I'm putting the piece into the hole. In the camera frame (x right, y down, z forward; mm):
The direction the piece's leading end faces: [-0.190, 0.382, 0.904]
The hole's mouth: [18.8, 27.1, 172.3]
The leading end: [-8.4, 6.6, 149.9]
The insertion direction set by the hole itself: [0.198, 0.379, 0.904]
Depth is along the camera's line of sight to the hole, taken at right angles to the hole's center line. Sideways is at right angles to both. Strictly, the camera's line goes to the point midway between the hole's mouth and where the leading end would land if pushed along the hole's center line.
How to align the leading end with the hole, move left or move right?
Right

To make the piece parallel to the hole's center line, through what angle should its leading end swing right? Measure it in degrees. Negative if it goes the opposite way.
20

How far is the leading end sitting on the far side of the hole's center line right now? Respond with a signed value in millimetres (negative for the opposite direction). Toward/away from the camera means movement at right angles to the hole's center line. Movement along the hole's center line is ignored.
19.1
